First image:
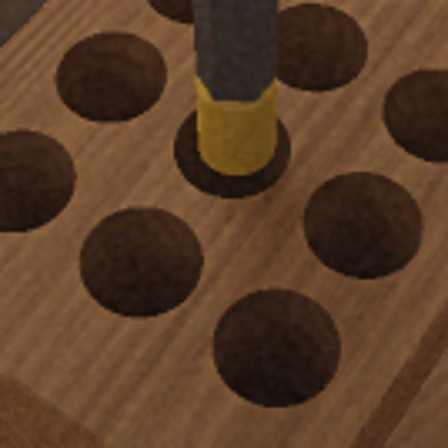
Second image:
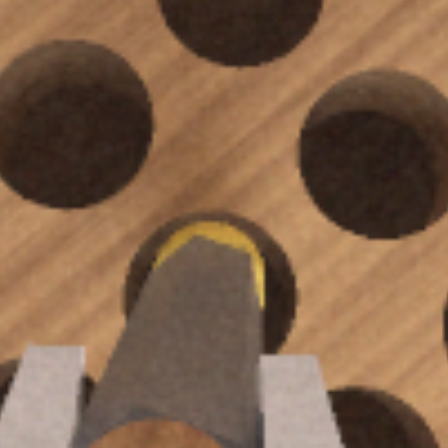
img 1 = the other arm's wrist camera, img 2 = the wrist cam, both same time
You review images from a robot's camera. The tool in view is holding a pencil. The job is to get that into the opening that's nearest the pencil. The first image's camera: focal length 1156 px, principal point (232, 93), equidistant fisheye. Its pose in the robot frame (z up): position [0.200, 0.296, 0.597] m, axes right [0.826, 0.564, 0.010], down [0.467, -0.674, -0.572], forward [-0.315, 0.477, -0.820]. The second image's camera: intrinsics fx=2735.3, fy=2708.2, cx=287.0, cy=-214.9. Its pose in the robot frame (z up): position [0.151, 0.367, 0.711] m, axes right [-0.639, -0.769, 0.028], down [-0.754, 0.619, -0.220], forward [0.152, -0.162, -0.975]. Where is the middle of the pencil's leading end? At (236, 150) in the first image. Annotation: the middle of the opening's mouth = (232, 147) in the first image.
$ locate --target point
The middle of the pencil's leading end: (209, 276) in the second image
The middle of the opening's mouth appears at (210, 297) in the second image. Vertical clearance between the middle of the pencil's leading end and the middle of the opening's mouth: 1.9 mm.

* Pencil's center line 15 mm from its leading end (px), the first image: (236, 66)
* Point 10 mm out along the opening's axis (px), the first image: (233, 102)
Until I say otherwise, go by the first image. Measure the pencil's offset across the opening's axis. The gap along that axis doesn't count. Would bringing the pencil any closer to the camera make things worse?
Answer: Yes
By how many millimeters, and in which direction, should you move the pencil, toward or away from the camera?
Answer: 1.6 mm away from the camera
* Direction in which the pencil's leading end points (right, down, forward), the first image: [0.01, 0.67, 0.74]
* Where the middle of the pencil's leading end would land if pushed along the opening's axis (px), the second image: (209, 277)
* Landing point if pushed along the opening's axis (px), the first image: (236, 158)
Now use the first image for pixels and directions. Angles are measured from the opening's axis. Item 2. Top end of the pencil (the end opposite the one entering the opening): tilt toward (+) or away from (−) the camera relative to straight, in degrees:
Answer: -8°
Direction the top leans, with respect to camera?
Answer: Away from the camera.
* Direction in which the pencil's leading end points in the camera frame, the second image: [-0.01, 0.09, 1.00]
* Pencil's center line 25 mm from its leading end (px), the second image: (202, 306)
